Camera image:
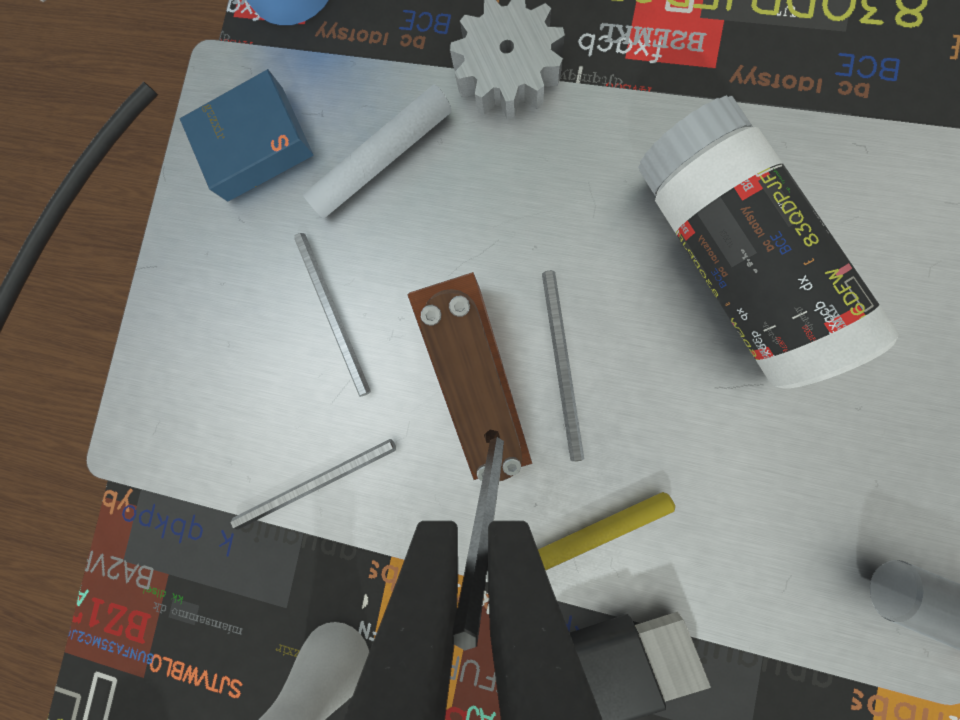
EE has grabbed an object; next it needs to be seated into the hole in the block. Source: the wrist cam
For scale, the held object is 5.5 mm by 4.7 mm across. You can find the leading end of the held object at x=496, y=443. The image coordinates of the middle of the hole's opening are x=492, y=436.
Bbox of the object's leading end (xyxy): [490, 437, 503, 450]
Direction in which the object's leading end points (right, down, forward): [0.13, -0.32, 0.94]
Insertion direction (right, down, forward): [0.00, -0.29, 0.96]
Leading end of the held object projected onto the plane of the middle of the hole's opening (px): x=495, y=431
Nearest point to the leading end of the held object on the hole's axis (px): x=493, y=449

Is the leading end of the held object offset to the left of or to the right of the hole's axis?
Right

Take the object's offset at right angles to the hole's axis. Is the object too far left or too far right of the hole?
right

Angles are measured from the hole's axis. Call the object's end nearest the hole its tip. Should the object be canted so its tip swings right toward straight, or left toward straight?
Left

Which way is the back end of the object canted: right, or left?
It's canted left.

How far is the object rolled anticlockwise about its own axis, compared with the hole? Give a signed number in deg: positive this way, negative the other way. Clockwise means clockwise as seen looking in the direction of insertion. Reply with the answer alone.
-18

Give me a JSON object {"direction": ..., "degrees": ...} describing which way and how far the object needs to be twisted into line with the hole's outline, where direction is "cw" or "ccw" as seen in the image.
{"direction": "ccw", "degrees": 18}

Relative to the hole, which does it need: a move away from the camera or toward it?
away

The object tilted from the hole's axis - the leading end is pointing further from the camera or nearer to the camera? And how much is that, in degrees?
Nearer, 1°
